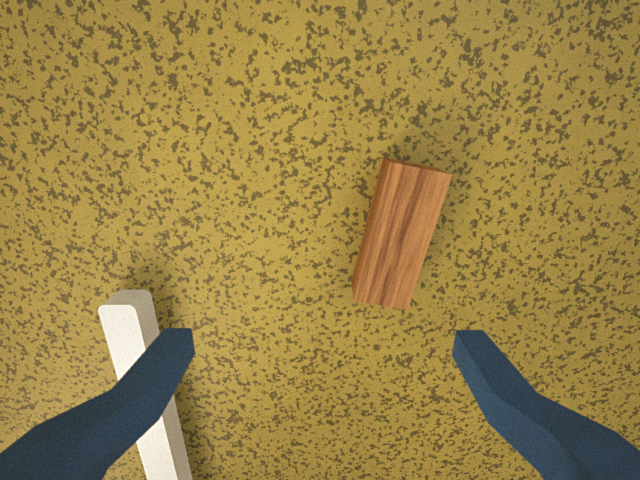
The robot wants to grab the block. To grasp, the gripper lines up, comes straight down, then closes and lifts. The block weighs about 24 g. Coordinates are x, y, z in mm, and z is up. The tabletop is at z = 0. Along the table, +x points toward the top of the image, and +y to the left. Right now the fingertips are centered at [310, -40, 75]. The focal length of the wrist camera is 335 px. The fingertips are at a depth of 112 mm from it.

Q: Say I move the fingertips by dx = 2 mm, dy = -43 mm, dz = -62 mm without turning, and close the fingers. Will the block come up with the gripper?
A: Yes.

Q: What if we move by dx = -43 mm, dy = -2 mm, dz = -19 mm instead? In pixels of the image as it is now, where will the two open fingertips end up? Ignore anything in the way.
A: [226, 397] and [428, 398]
